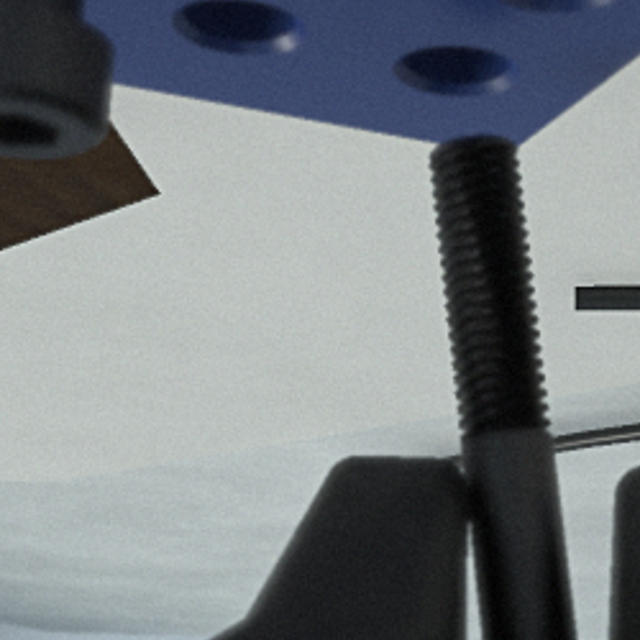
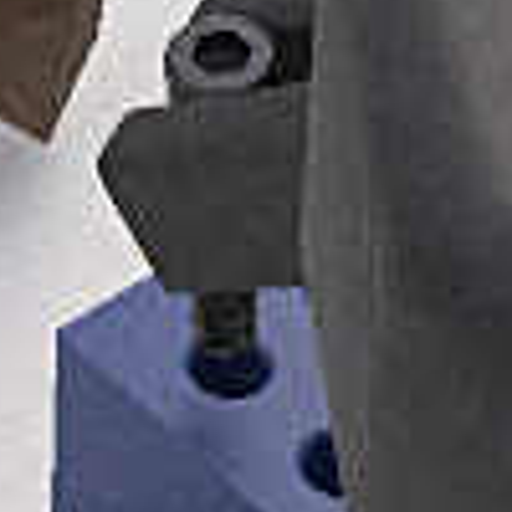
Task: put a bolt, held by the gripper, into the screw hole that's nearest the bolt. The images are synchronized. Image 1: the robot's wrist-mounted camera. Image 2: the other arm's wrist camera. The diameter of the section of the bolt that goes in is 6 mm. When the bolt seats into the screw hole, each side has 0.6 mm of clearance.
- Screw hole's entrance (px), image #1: [456, 72]
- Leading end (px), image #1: [472, 150]
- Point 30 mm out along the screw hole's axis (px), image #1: [438, 523]
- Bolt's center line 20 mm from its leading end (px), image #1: [507, 450]
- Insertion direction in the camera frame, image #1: [0.04, -0.97, 0.22]
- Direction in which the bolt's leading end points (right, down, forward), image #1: [-0.11, -0.97, 0.22]
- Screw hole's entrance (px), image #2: [229, 365]
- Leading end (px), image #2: [225, 331]
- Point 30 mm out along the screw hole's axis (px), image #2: [246, 117]
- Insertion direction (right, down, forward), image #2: [0.02, 0.81, 0.58]
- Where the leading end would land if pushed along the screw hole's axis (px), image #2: [222, 374]
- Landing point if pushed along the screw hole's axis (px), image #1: [475, 72]

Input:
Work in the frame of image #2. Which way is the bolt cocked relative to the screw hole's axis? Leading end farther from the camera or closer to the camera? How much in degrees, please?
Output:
8° farther

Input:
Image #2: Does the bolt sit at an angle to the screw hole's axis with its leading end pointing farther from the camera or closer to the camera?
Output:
Farther
